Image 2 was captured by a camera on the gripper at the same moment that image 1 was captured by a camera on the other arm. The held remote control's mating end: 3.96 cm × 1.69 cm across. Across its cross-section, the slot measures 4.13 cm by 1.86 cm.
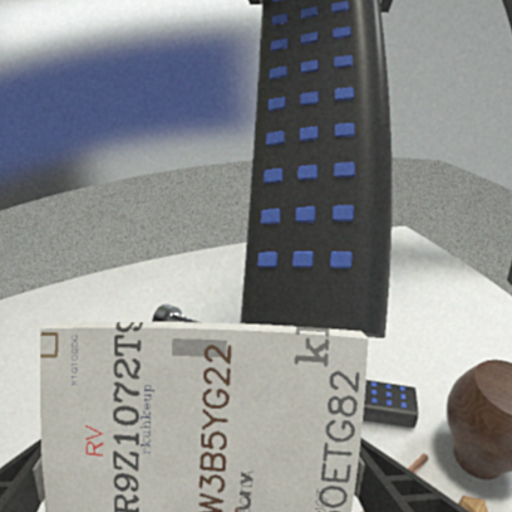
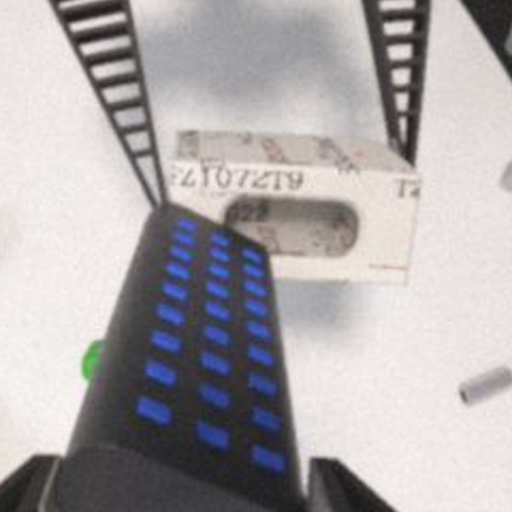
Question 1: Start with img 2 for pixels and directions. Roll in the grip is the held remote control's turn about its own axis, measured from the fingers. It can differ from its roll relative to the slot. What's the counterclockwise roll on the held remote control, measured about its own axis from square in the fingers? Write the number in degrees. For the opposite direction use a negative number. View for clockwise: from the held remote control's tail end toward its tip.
-24.7
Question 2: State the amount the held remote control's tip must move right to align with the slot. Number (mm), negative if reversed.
25.9
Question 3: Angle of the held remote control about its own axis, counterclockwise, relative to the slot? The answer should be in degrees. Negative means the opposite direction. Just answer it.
-24.7
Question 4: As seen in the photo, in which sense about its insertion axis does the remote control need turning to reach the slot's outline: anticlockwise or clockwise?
anticlockwise
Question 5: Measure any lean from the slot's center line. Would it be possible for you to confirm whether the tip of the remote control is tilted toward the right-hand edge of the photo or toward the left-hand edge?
It is tilted toward the right-hand edge.
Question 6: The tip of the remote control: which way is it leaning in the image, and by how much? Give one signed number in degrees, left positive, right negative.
-2.4°
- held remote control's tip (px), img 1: (310, 330)
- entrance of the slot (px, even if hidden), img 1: (212, 327)
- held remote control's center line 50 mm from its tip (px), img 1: (320, 156)
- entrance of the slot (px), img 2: (292, 230)
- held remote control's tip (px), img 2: (206, 246)
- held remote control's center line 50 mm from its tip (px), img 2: (200, 314)
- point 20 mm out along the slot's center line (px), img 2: (301, 252)
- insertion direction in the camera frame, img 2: [-0.02, -0.54, 0.84]
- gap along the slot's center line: 1.0 mm
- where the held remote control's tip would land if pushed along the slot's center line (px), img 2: (206, 245)
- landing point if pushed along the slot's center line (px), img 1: (310, 333)
